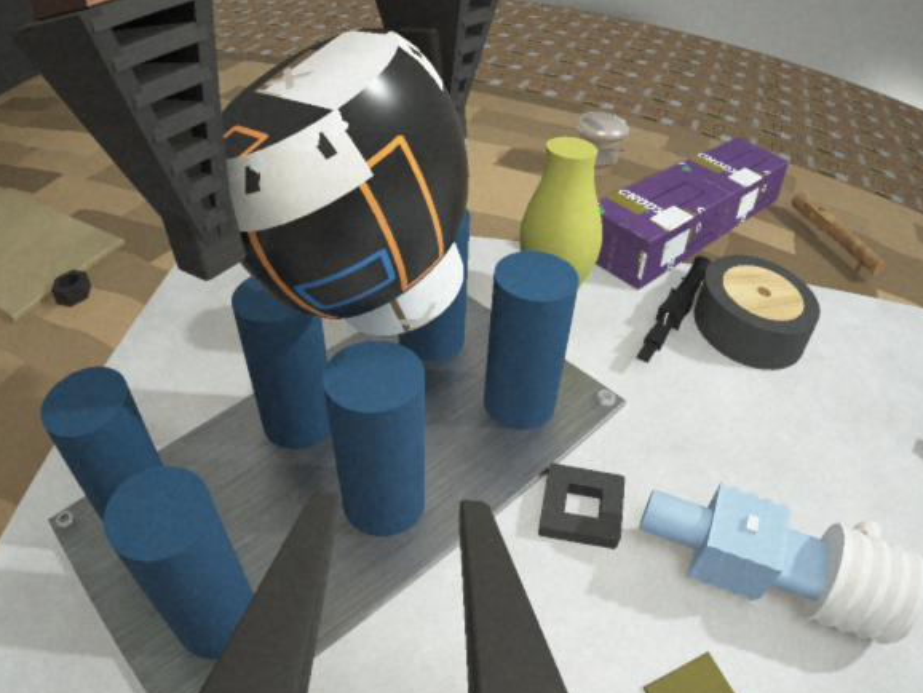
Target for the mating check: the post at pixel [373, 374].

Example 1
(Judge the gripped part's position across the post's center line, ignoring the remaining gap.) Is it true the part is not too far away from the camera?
No

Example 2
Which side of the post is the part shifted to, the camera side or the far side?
The far side, 16.3 mm.

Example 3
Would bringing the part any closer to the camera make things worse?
No

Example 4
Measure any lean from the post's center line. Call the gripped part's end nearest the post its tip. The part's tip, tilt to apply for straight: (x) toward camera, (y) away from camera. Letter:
x

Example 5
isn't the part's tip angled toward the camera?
no

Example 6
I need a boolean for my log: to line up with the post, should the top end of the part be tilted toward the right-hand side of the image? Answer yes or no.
yes

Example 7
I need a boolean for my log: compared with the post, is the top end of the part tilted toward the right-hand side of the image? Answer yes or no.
no

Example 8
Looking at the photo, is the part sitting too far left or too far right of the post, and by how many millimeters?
Too far right, 7.6 mm

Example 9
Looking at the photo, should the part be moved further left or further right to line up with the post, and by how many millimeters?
Further left, 7.6 mm
